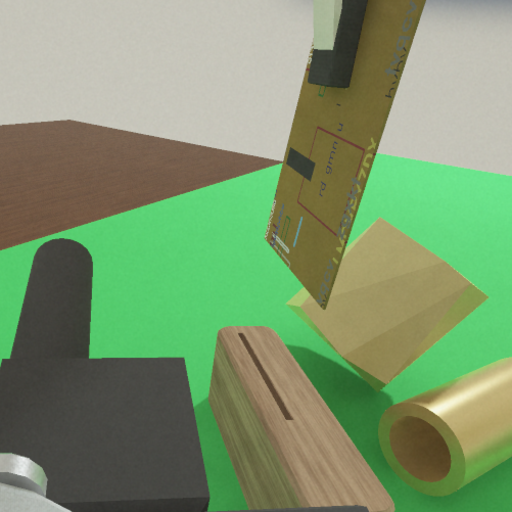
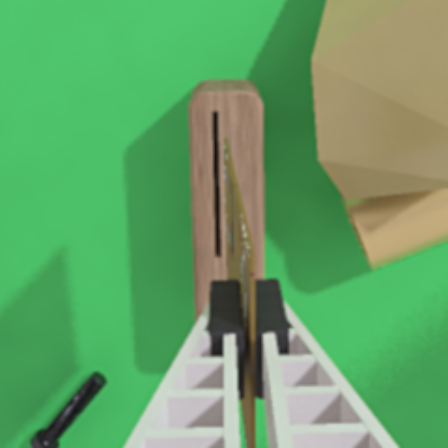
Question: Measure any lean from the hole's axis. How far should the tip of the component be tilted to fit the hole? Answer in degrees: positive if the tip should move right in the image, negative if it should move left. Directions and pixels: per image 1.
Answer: +3.9°
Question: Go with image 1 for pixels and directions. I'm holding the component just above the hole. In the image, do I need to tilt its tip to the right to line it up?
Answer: Yes
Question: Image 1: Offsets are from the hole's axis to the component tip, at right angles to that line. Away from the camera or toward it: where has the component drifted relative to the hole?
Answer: Away from it
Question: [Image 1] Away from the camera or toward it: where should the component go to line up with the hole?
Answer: Toward it
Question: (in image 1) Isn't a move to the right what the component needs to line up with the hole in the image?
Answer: No
